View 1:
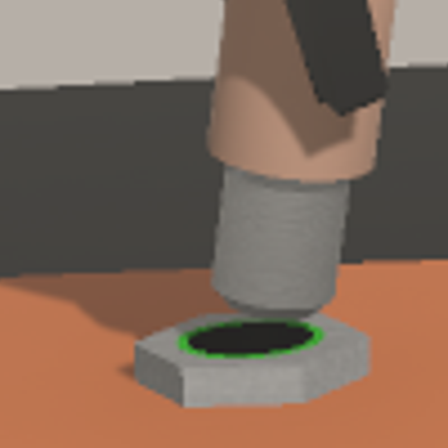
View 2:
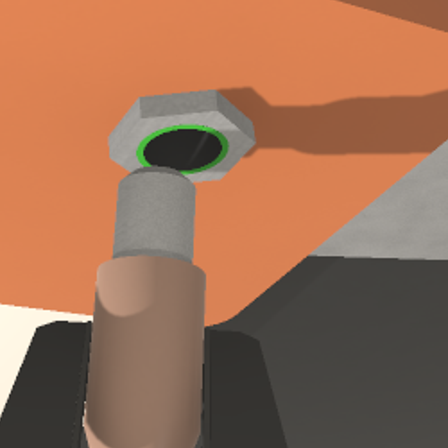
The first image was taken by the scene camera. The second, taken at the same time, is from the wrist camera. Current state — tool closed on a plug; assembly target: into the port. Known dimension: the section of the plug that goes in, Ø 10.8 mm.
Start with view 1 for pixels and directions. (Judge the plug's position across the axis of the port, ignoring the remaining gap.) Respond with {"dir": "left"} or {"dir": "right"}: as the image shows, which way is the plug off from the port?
{"dir": "right"}

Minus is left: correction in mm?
-2 mm

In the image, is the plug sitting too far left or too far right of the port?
Right

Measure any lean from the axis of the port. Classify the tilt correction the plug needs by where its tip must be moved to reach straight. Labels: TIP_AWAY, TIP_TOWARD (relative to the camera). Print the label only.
TIP_TOWARD

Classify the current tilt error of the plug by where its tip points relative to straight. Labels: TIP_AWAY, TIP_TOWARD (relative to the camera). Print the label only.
TIP_AWAY

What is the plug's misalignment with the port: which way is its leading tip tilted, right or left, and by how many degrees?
Left, 10 degrees

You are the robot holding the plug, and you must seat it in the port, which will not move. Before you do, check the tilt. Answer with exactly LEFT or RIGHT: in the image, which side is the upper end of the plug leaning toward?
RIGHT

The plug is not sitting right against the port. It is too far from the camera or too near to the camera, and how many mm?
Too near to the camera, by 3 mm.
